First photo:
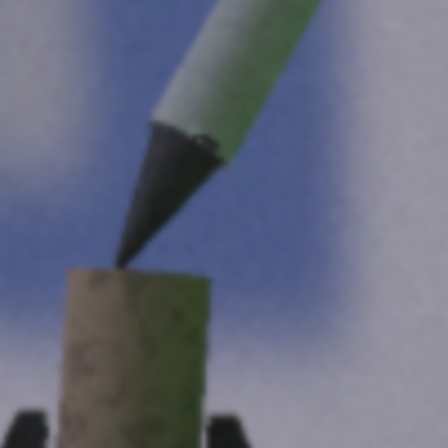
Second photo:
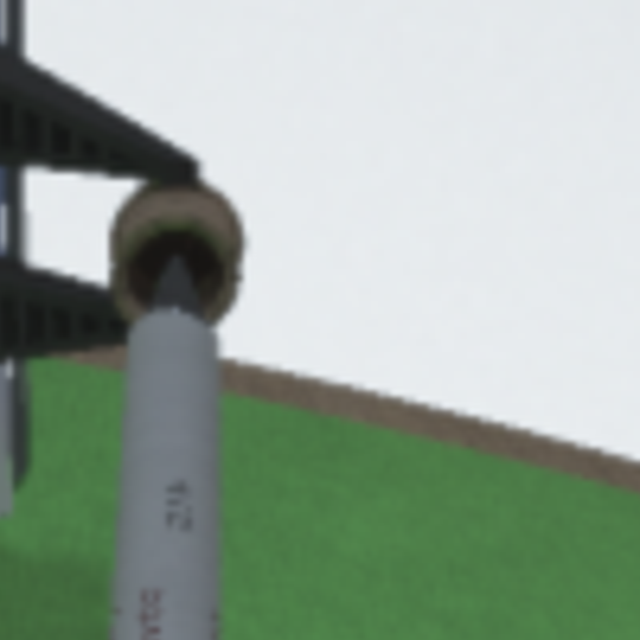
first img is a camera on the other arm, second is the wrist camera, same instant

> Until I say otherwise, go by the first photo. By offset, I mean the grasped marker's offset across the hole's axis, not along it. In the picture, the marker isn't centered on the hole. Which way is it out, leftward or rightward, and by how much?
Leftward, 3 mm
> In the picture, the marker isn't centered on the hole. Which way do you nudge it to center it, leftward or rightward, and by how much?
Rightward, 3 mm
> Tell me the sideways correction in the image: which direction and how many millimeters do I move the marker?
Right, 3 mm
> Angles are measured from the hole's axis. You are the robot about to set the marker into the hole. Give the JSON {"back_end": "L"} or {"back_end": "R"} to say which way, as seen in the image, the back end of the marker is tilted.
{"back_end": "R"}
